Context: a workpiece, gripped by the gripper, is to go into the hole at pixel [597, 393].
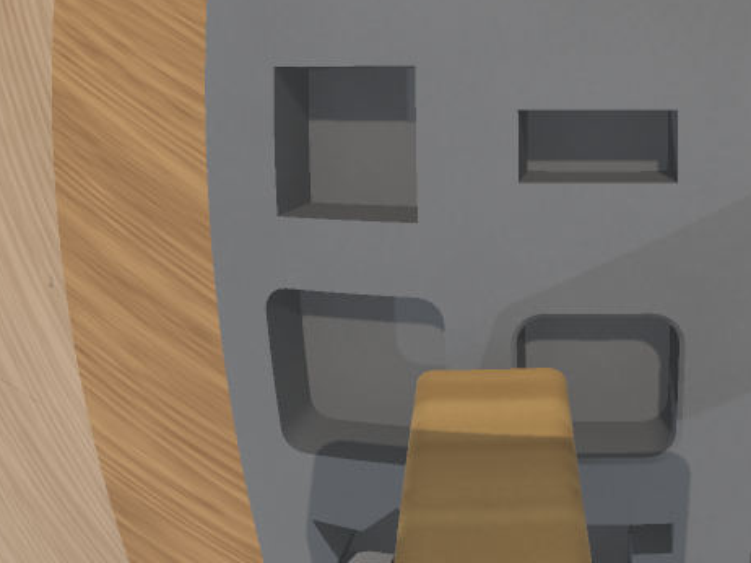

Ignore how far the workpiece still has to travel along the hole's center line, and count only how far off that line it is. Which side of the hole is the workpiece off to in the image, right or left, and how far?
Left, 13 mm
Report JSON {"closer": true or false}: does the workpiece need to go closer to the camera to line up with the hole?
{"closer": true}
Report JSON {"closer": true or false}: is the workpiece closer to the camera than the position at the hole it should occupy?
{"closer": false}
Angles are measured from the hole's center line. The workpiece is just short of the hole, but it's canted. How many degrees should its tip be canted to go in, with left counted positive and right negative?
-9°
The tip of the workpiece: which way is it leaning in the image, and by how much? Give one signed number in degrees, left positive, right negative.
9°
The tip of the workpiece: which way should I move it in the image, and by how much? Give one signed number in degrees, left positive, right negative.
-9°
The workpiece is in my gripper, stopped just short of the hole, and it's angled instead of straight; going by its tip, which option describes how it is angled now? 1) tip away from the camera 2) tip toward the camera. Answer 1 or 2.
2
